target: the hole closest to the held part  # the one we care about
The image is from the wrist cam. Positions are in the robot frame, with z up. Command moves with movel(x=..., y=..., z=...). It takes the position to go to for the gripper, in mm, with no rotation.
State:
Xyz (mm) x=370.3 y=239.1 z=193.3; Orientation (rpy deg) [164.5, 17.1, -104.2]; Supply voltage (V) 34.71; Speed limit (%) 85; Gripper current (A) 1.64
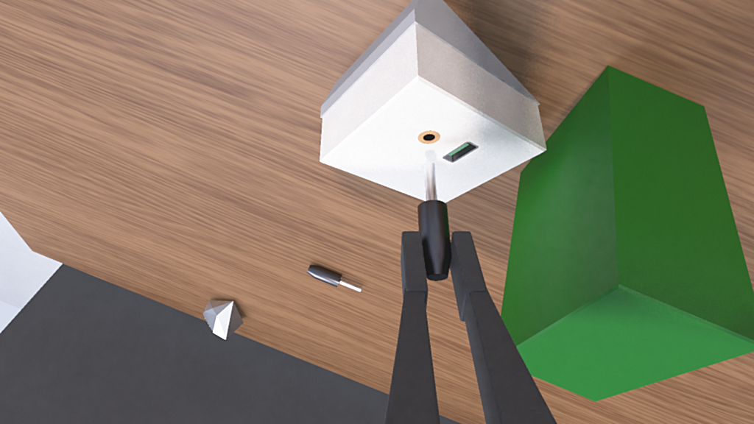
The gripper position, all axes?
x=370.3 y=239.1 z=193.3
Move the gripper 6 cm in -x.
movel(x=310.3, y=239.1, z=193.3)
